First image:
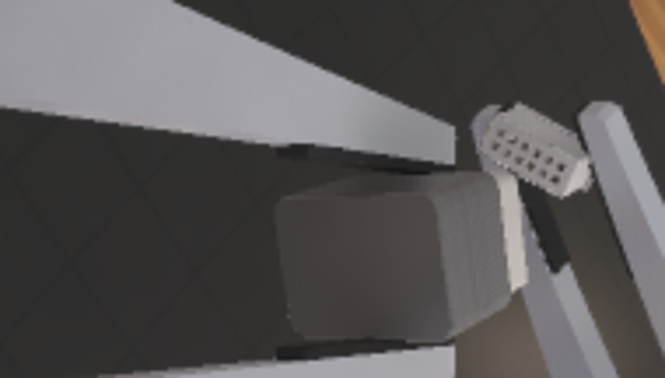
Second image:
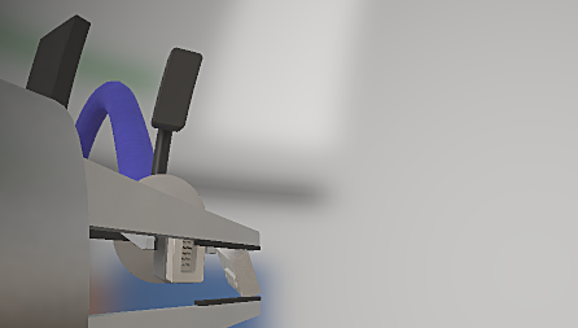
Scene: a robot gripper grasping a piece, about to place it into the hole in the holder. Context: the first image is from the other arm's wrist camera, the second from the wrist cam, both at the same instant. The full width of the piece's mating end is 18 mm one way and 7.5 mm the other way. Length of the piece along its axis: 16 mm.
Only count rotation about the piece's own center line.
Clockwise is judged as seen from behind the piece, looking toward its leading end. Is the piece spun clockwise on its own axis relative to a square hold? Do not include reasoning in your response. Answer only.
No
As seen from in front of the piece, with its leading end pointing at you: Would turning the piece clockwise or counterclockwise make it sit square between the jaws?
Counterclockwise
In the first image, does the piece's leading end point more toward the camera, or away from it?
Toward
